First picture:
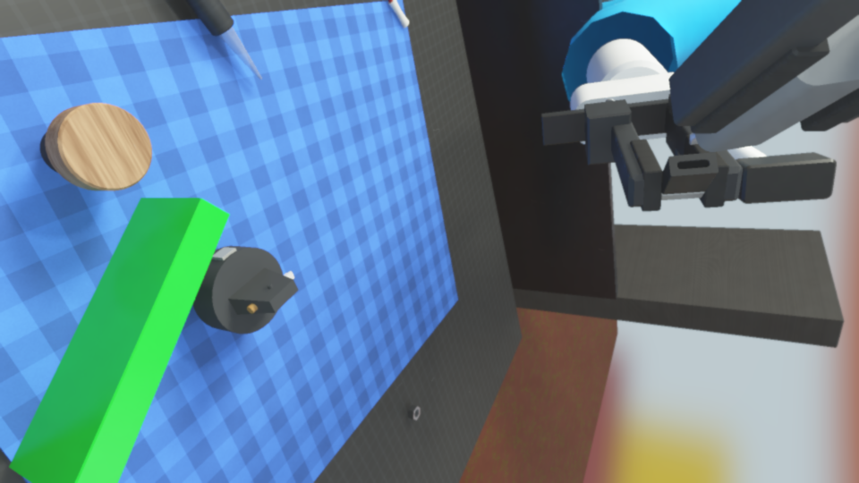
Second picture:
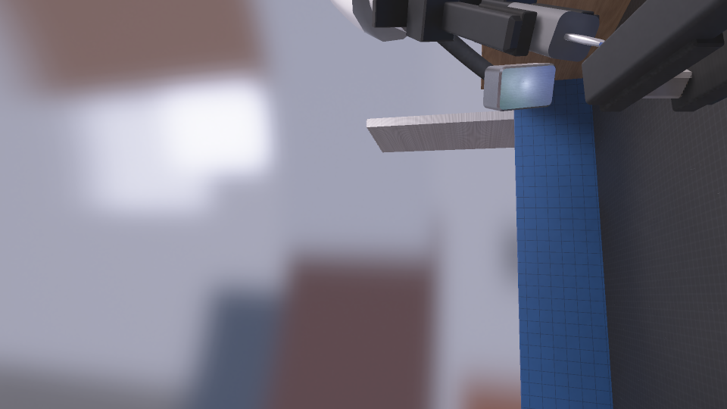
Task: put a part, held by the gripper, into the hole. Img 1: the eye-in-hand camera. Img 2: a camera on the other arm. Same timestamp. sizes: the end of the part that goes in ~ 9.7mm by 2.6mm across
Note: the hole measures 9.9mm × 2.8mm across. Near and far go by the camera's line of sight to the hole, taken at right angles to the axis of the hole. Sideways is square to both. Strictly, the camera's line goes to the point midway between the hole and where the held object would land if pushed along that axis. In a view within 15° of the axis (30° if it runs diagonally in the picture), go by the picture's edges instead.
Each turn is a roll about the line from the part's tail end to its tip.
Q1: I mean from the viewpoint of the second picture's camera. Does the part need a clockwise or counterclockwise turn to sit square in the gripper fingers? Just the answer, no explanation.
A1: counterclockwise
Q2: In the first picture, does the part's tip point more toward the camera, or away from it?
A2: away
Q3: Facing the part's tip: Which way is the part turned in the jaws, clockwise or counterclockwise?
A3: clockwise
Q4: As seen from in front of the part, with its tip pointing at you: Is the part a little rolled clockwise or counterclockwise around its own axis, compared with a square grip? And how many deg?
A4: clockwise, 8°
